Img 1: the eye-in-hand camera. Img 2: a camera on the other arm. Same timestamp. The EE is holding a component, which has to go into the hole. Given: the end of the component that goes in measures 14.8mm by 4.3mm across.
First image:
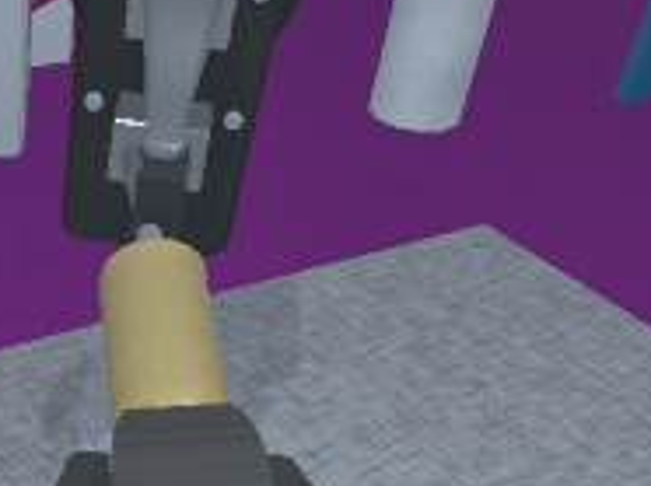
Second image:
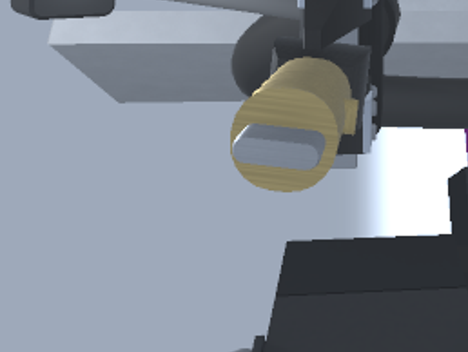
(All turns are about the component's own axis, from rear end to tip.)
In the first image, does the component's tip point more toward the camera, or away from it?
Away
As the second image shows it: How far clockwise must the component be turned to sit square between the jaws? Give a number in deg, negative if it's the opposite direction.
-7
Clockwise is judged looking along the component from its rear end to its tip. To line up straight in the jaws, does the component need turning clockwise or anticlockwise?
Clockwise
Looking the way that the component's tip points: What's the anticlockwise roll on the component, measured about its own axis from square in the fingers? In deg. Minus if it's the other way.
7
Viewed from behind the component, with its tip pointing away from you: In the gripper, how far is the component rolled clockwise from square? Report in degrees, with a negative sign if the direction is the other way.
-7
